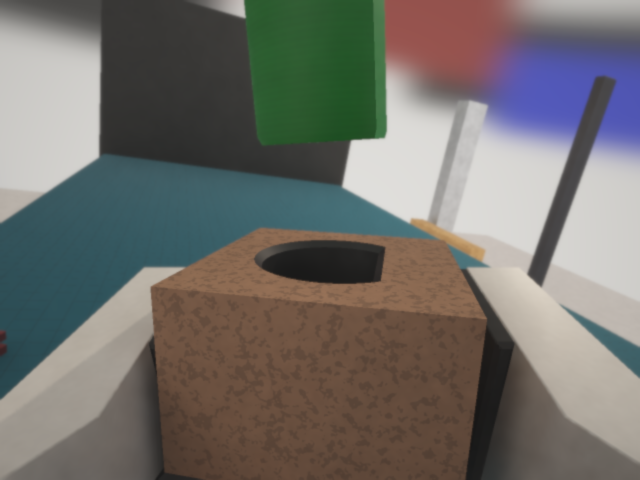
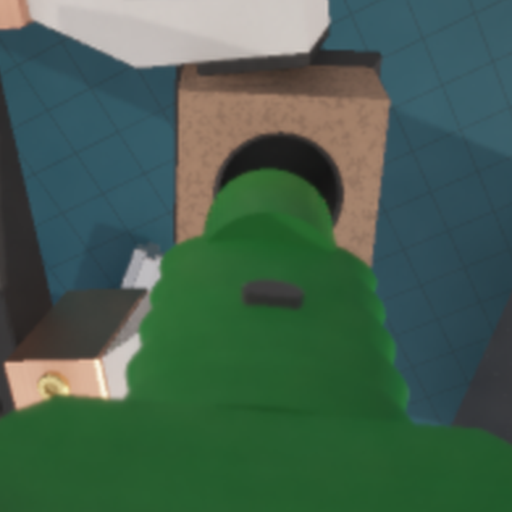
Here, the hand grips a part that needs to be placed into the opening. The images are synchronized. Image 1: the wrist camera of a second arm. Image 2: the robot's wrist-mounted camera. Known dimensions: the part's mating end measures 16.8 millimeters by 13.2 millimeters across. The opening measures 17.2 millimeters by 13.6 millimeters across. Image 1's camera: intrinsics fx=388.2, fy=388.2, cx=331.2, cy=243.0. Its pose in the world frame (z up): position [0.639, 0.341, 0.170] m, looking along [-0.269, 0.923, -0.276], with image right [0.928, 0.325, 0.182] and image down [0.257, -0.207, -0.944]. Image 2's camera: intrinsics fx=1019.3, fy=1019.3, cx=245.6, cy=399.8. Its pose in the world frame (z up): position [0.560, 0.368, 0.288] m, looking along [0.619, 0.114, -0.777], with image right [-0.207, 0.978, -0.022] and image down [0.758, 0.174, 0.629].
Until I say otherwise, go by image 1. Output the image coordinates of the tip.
[337, 141]
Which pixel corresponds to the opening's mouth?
[334, 257]
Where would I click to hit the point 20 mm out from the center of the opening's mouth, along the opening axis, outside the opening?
[341, 78]
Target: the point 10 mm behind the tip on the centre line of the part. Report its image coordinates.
[332, 38]
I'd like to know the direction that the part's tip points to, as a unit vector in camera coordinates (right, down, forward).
[0.06, 0.97, 0.25]
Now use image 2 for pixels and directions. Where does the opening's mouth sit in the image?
[278, 197]
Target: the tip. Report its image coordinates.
[268, 231]
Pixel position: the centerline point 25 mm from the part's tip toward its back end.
[267, 294]
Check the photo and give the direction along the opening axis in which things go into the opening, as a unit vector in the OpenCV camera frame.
[-0.01, -0.50, 0.86]
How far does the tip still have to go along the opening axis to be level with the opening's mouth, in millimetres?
13.4 mm
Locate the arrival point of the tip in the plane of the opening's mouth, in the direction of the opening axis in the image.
[265, 197]
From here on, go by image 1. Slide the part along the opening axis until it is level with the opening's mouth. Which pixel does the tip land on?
[333, 261]
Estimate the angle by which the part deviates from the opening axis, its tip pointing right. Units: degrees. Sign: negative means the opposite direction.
5
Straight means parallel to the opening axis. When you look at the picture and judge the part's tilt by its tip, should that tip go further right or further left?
The tip should go further left.
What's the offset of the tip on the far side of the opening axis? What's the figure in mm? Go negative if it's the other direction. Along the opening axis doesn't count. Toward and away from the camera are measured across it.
-1.8
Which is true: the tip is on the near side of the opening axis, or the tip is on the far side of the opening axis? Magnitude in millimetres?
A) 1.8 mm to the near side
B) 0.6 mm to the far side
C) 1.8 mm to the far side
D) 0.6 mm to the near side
A
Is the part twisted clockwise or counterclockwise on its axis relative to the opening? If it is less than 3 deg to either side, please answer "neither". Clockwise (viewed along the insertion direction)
neither
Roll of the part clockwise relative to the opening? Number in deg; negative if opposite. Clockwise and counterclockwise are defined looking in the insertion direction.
2
